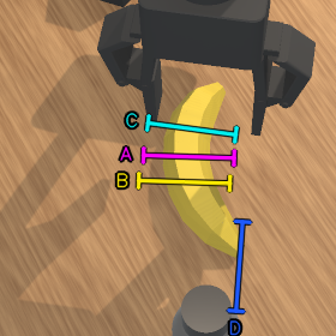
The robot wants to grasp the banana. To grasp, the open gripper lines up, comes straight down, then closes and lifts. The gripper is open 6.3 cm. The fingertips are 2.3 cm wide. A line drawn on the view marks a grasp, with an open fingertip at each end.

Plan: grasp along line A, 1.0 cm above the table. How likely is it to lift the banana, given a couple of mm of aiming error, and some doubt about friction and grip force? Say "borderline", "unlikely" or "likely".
likely
